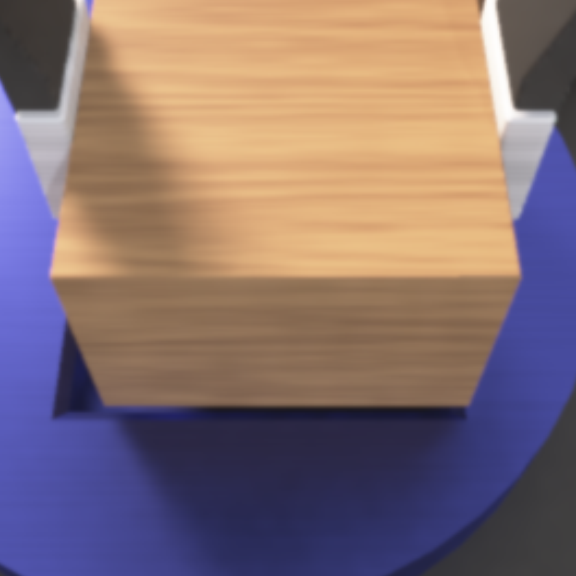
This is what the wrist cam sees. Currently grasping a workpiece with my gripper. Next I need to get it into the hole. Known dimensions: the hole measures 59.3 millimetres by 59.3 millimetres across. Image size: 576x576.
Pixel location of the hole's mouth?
(261, 240)
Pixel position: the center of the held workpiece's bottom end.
(286, 249)
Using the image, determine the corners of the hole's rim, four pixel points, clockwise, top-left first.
(106, 105), (421, 104), (452, 407), (66, 407)
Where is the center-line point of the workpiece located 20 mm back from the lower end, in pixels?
(286, 182)
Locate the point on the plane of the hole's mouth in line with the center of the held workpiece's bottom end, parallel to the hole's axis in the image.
(286, 252)
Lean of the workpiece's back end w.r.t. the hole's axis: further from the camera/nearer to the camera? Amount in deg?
0 deg
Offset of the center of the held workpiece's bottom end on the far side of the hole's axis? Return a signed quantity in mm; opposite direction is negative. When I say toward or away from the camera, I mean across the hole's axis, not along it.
-2.4
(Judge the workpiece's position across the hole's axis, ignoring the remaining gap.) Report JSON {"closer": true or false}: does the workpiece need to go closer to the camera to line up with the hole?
{"closer": false}
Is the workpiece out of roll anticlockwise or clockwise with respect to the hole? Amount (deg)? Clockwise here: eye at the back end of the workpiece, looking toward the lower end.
0 deg
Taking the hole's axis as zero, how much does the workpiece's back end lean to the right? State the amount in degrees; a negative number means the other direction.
0
